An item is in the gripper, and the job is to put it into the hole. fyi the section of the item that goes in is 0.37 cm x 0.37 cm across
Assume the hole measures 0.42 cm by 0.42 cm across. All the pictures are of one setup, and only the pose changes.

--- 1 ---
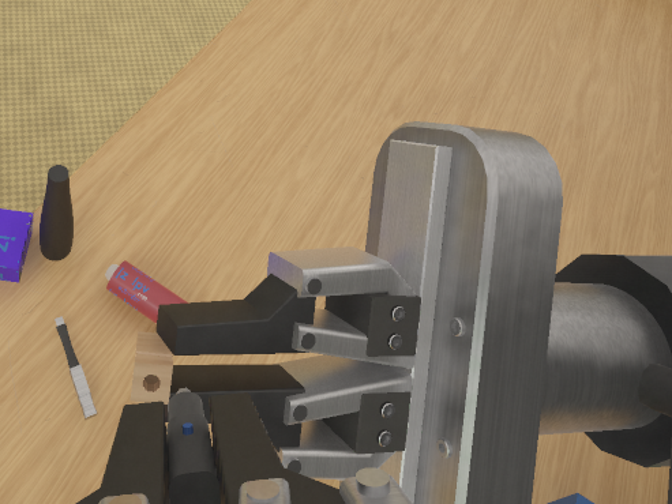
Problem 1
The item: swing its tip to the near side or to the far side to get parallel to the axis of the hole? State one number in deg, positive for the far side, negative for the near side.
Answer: -3
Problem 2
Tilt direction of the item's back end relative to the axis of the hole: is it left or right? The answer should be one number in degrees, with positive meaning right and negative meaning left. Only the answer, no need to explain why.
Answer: 1

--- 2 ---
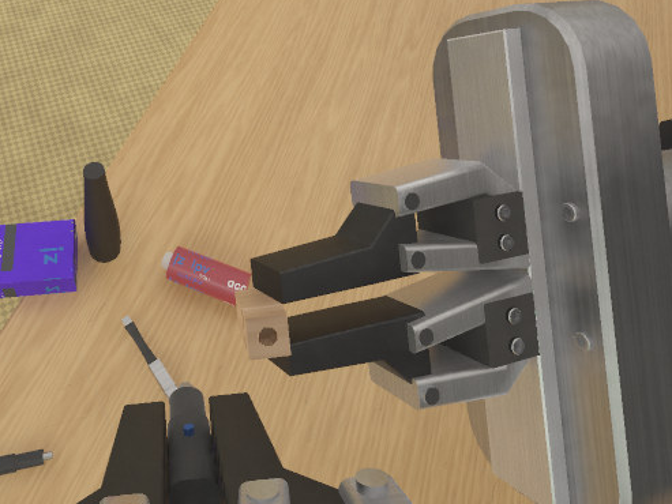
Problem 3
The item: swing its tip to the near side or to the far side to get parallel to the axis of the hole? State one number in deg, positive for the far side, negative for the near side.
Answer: 0
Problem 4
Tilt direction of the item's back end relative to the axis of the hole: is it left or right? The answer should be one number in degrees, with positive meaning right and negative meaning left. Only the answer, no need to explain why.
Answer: 0

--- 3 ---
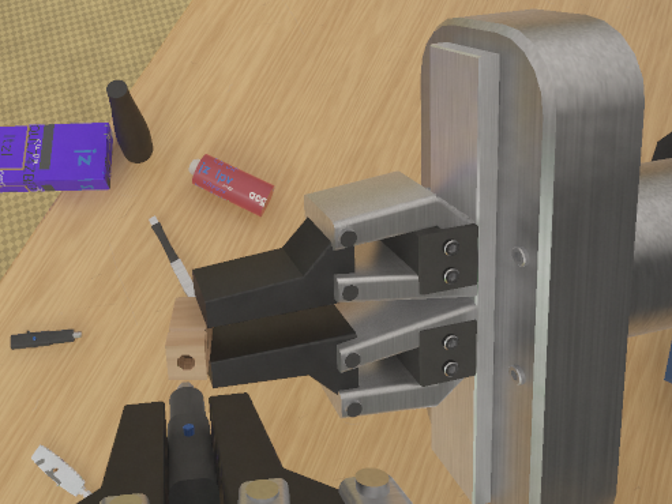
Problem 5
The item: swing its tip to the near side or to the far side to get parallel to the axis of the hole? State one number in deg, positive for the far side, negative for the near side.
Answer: -15
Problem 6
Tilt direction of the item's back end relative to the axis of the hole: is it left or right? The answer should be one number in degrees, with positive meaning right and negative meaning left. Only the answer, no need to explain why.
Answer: 6

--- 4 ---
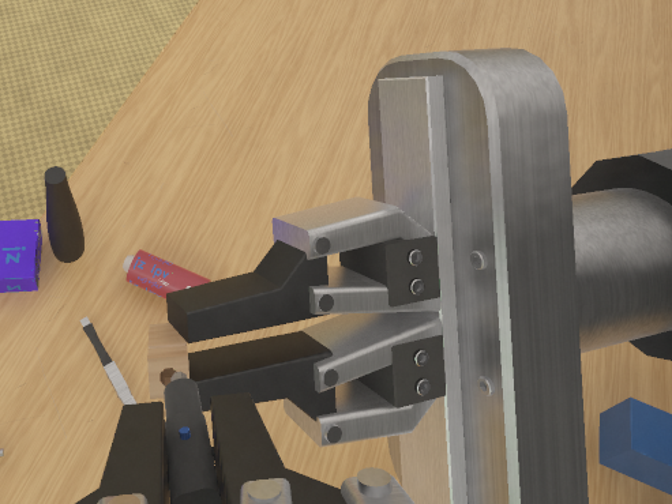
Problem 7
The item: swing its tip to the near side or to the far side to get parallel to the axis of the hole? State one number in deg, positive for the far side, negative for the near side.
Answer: 4
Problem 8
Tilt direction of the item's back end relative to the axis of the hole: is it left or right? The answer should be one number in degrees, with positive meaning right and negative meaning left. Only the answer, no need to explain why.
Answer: 2
